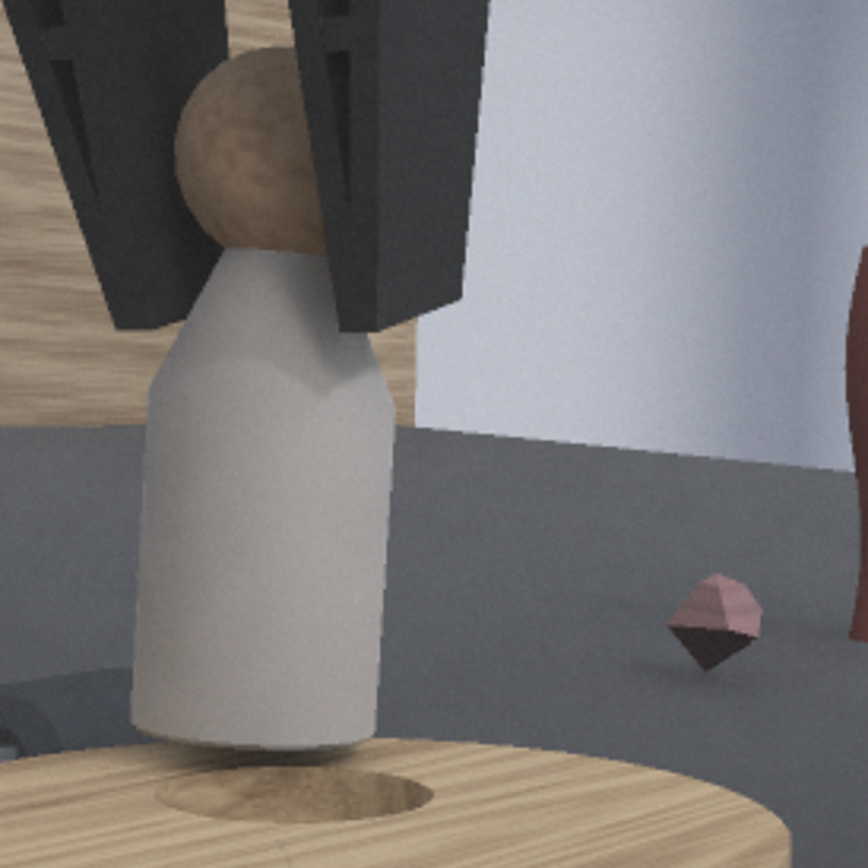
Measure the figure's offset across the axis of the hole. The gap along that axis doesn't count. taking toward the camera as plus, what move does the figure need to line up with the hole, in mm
+18.6 mm
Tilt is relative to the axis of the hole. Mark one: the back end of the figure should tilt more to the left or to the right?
left
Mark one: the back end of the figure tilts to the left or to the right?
right
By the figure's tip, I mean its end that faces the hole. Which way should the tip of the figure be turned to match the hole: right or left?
Right
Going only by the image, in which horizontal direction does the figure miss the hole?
Leftward
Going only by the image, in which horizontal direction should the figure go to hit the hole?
Rightward
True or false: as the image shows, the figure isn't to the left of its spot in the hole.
False
